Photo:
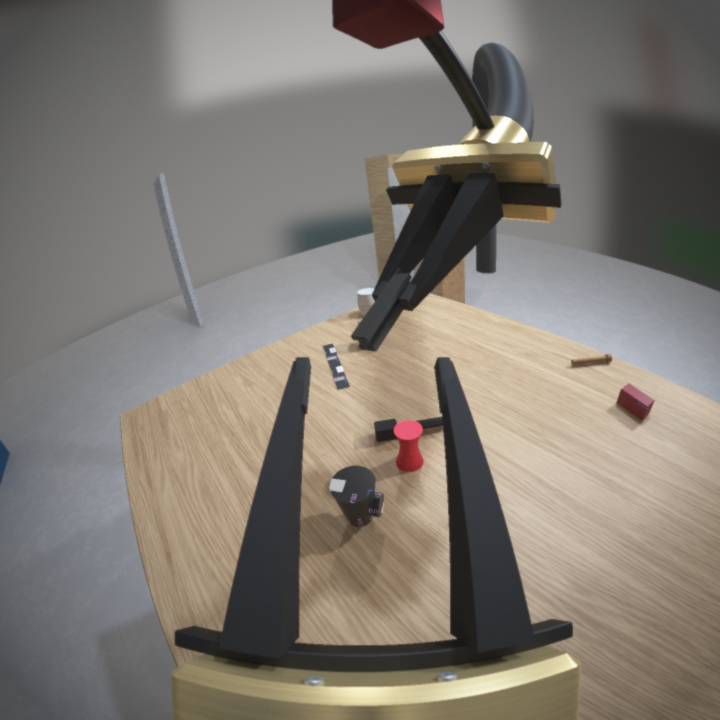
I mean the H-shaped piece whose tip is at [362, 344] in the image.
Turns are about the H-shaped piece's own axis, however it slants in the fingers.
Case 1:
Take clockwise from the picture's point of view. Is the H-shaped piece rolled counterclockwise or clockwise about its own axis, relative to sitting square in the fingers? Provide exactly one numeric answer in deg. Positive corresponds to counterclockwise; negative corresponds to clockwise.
10
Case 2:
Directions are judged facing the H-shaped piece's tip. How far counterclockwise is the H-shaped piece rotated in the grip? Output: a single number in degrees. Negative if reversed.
10
